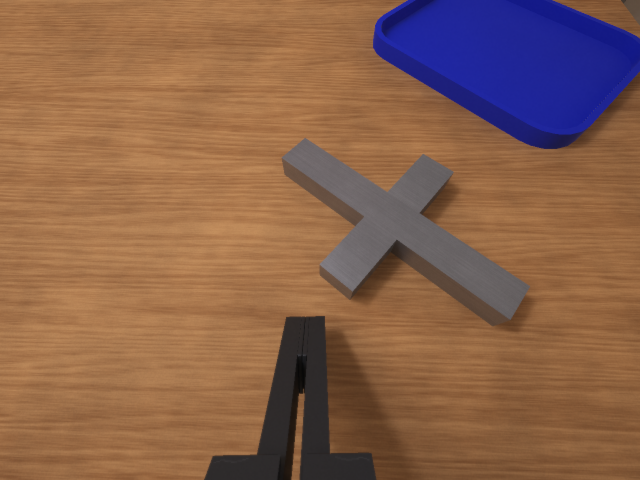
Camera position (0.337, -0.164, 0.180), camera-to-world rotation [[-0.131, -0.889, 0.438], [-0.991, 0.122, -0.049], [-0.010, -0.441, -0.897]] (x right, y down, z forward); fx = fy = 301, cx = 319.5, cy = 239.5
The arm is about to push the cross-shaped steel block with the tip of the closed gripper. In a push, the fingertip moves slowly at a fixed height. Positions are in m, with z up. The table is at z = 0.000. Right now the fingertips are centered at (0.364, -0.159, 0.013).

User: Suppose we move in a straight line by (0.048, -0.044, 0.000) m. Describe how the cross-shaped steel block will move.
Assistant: It slides along with almost no turn.
